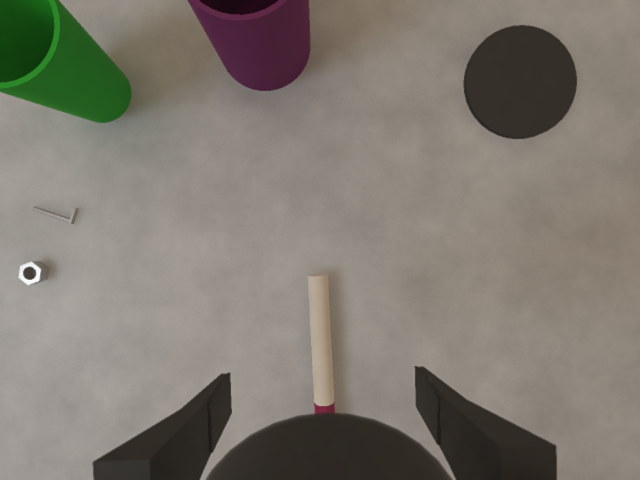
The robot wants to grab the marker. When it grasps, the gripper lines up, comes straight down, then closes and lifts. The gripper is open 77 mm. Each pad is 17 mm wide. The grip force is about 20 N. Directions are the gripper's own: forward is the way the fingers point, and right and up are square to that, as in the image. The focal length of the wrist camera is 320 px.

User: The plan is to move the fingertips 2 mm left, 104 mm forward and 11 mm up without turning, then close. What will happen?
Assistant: The fingers miss it, and close on air.

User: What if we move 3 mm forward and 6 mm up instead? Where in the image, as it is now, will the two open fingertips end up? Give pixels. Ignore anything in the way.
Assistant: [232, 374] and [412, 368]

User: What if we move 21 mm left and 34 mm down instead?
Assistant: [184, 475] and [367, 468]

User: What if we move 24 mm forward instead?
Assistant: [244, 368] and [400, 363]

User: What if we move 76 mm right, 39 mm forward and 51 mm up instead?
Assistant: [388, 257] and [530, 253]
